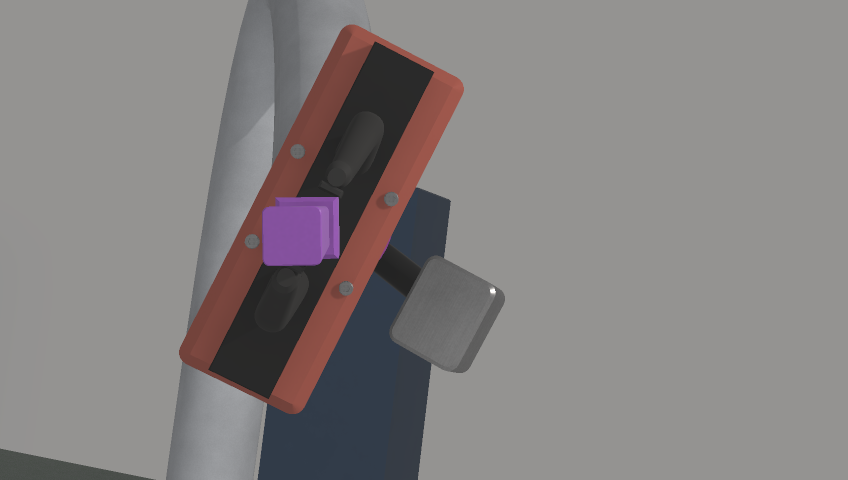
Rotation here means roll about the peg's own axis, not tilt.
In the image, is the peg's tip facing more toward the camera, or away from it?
Toward

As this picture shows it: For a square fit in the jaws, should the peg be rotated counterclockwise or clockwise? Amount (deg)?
Clockwise, 28 degrees
